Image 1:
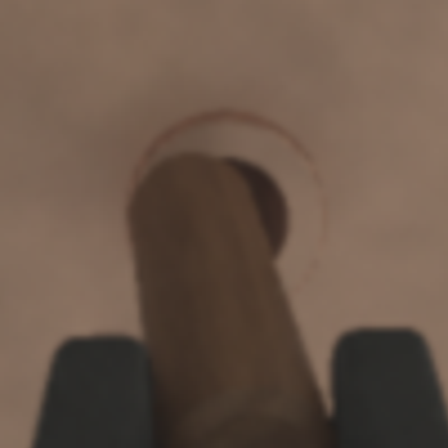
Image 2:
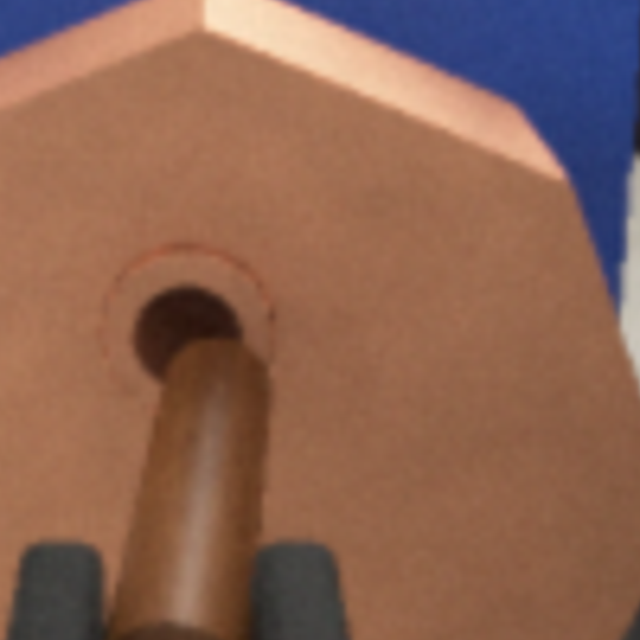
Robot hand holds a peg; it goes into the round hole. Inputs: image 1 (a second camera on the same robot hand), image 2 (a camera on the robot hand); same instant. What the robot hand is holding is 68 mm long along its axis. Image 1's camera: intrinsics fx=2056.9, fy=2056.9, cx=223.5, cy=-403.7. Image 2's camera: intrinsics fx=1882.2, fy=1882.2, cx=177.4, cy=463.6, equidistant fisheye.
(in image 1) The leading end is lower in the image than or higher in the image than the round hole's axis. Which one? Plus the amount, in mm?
3 mm higher
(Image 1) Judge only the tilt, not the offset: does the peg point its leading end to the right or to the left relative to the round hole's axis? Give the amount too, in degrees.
3° left
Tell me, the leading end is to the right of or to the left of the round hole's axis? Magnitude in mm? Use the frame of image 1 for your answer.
4 mm left
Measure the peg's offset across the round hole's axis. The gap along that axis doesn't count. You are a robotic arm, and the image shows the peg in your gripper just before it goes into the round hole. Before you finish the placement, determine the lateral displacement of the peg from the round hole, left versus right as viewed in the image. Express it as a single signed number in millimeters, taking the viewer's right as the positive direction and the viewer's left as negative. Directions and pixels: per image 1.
-4 mm
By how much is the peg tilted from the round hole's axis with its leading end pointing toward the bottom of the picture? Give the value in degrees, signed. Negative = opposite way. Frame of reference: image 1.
1
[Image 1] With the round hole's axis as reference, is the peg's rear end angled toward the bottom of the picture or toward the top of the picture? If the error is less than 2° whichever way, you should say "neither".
neither
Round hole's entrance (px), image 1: (226, 221)
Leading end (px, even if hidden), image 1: (190, 212)
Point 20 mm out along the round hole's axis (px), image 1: (233, 282)
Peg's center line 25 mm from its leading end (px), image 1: (208, 288)
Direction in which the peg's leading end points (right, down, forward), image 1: [-0.07, 0.05, 1.00]
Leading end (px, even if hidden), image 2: (218, 385)
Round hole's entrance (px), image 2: (187, 338)
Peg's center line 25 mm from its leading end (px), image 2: (204, 475)
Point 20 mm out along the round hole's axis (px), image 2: (182, 399)
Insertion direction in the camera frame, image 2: [0.03, -0.38, 0.93]
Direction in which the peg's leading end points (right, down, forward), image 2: [0.07, -0.39, 0.92]
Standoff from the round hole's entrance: 7 mm
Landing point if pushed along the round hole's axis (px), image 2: (218, 363)
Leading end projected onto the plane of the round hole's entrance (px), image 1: (189, 192)
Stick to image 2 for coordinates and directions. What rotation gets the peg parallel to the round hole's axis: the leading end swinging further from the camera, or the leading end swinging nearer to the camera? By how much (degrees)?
1° further
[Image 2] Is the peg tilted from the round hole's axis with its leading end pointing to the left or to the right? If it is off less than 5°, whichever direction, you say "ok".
ok
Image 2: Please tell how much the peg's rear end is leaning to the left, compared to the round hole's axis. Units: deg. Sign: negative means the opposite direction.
3
